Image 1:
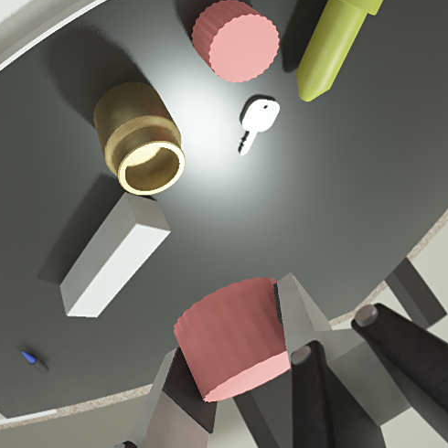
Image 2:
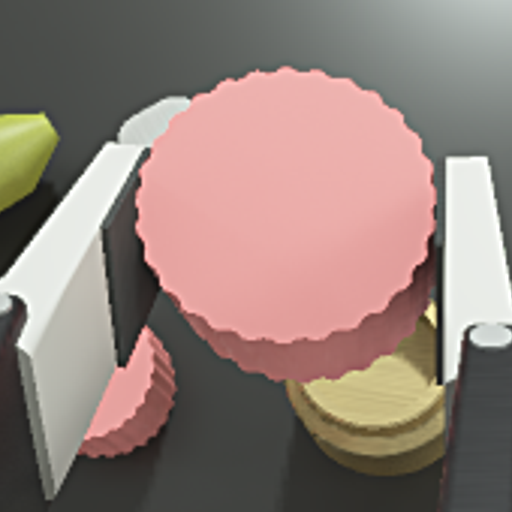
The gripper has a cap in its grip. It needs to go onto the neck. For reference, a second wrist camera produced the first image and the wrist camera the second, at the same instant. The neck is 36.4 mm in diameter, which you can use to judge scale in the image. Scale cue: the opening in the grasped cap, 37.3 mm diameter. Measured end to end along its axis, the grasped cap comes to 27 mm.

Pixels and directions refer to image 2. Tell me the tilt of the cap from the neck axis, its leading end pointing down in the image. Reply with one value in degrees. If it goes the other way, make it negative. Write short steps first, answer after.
Leading end at (304, 257)
20 mm back along its center line: (289, 216)
If it were straight, that would be at (289, 216)
The difference has a component of 0.0 px down in the image
At about 6.34 px/mm, that's 0.0 / 6.34 = 0.0 mm
Its back end leans asin(0.0 / 20) = 0° that way
Final answer: 0
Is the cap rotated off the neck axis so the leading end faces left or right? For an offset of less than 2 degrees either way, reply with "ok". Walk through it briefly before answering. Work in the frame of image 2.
Leading end at (304, 257)
20 mm back along its center line: (289, 216)
If it were straight, that would be at (289, 216)
The difference has a component of 0.0 px left
At about 6.94 px/mm, that's 0.0 / 6.94 = 0.0 mm
Its back end leans asin(0.0 / 20) = 0° that way
Final answer: ok
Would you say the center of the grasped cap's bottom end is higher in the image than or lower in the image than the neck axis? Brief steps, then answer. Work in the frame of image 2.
Leading end at (304, 257), neck at (373, 352)
Gap along the axis ≈ 87.9 mm
Pushed straight on, it lands at (346, 372)
Its miss has a component of 21.0 px down in the image
Scale that way ≈ 4.15 px/mm
Offset = 21.0 / 4.15 = 5.1 mm
Final answer: Lower
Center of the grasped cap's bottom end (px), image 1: (227, 311)
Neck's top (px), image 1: (152, 170)
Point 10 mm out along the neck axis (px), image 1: (158, 183)
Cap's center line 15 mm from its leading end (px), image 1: (245, 346)
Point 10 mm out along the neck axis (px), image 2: (370, 341)
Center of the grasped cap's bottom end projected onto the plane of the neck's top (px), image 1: (155, 158)
